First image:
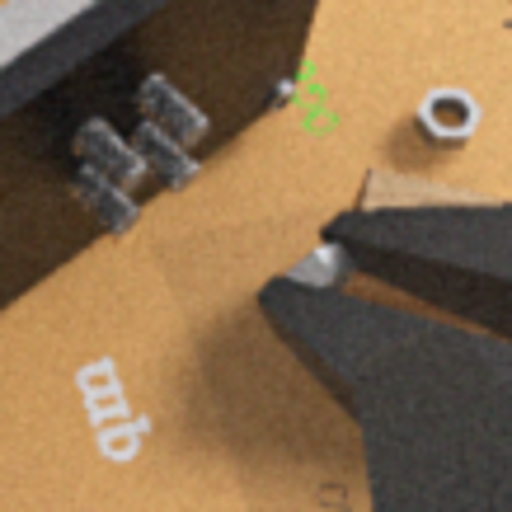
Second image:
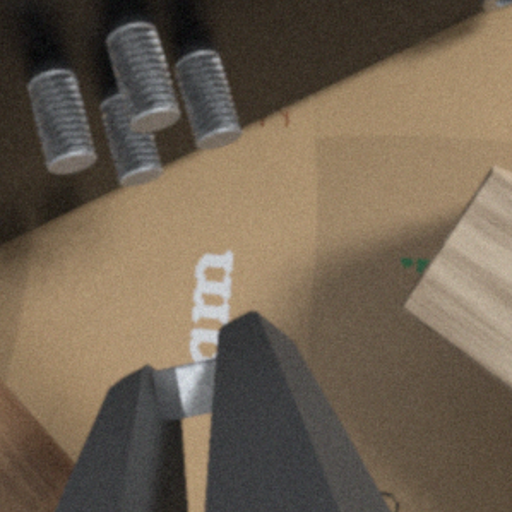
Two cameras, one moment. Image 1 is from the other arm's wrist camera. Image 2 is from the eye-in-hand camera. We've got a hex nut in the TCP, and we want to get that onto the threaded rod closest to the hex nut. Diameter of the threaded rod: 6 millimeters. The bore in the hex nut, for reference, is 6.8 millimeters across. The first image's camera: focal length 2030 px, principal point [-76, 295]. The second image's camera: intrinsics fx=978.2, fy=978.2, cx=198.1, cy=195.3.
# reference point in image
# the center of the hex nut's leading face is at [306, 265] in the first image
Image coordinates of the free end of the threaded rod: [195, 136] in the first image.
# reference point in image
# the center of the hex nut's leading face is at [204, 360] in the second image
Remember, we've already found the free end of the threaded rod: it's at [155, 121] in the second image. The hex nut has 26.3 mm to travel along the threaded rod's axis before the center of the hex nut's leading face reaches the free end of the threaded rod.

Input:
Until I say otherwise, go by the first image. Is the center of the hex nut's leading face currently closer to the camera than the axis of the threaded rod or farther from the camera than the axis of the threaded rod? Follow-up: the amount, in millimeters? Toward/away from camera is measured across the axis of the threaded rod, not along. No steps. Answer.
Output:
1 mm closer

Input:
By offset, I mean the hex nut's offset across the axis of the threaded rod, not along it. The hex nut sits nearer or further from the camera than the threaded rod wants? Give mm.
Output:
Nearer, 1 mm.

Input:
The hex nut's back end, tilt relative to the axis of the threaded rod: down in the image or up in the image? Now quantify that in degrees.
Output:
8° down

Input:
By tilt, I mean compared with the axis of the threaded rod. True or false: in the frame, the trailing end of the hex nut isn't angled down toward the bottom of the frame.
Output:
False
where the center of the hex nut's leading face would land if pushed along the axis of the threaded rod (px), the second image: [141, 129]
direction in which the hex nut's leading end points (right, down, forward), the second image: [-0.20, -0.97, 0.17]
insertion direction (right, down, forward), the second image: [-0.26, -0.92, 0.28]
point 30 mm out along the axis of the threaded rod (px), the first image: [335, 273]
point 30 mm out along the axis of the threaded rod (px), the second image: [229, 390]
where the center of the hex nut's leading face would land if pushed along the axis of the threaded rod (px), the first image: [184, 144]
